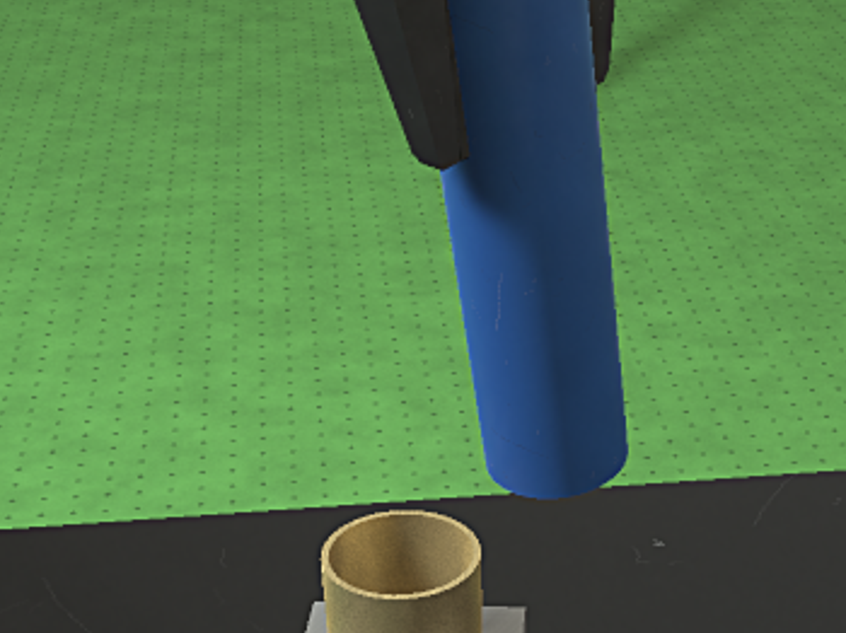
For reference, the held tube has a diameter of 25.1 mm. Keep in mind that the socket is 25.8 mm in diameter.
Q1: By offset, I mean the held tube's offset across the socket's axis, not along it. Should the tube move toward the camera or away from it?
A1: toward
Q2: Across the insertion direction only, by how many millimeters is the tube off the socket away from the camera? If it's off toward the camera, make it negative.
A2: +2 mm
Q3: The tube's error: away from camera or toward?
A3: Away from the camera.
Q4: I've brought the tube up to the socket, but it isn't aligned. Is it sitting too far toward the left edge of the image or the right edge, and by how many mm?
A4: The right edge, 28 mm
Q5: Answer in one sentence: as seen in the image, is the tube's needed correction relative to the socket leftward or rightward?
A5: Its needed correction is leftward.
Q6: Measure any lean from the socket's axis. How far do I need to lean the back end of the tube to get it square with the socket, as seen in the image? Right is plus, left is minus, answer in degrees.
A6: 6°
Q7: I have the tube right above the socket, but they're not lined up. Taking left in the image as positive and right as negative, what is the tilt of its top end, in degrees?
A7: 6°
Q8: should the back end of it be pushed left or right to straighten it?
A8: right
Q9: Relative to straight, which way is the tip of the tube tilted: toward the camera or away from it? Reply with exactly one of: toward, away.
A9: away
